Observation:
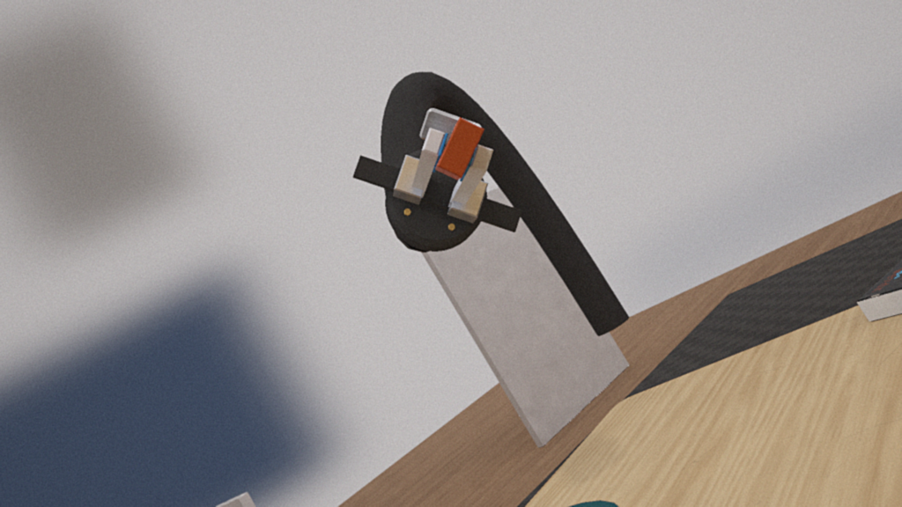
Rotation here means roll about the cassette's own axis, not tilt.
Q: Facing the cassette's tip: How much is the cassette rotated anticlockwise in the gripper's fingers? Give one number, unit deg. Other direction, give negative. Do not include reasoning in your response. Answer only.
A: -6
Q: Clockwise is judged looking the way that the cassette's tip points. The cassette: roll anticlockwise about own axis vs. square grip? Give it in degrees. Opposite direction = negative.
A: +6
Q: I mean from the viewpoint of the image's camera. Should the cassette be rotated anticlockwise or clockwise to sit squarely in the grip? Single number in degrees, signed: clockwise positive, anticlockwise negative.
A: -6
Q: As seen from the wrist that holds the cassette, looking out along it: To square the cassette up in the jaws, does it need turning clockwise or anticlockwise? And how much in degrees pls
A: 6° clockwise
